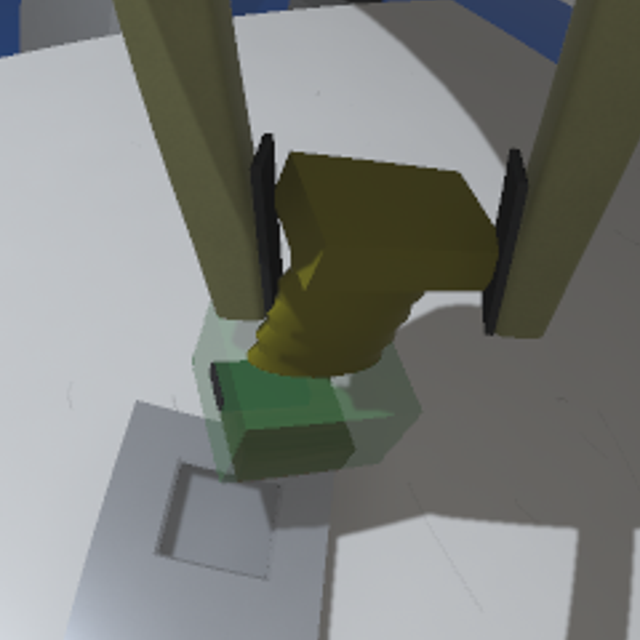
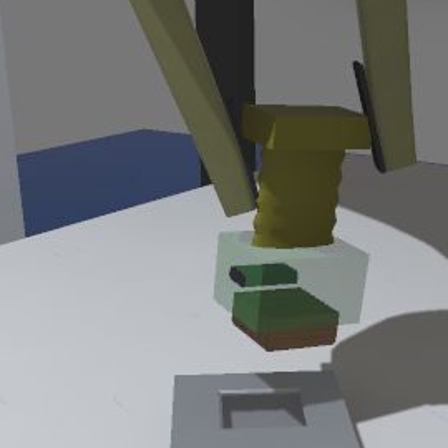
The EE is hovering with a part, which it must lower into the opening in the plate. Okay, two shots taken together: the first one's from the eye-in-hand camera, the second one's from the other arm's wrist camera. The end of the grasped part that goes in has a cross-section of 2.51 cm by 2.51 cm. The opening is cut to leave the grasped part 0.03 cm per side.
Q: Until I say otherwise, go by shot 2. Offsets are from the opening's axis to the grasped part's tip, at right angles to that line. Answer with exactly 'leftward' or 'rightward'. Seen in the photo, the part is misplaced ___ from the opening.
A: rightward

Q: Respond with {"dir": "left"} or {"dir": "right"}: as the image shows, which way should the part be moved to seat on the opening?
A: {"dir": "left"}

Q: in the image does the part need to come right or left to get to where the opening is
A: left

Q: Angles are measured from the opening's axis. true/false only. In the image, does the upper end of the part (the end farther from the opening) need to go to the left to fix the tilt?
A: true

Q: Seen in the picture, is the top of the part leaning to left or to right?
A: right

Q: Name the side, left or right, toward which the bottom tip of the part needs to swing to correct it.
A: right

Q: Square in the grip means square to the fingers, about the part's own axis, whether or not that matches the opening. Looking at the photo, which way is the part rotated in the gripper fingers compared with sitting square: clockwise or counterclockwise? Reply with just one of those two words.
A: counterclockwise

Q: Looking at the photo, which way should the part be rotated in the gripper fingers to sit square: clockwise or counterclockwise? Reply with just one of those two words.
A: clockwise

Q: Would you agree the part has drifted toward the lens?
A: No

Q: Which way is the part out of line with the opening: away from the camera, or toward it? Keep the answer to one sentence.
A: It is out of line away from the camera.

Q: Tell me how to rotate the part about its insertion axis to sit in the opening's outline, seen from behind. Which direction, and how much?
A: Clockwise, 24 degrees

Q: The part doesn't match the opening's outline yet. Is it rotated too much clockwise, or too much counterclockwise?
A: It's rotated too much counterclockwise.
